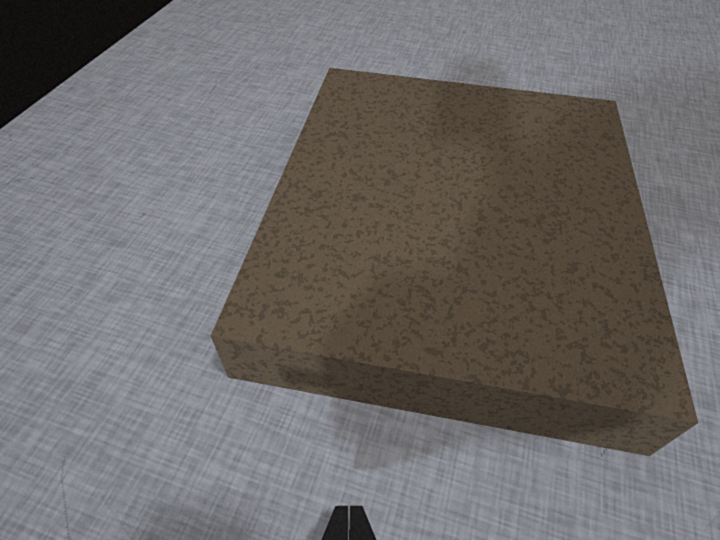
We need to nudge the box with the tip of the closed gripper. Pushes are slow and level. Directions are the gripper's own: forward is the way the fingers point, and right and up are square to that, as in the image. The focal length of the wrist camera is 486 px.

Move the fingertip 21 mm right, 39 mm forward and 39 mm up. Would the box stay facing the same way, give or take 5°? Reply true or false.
true
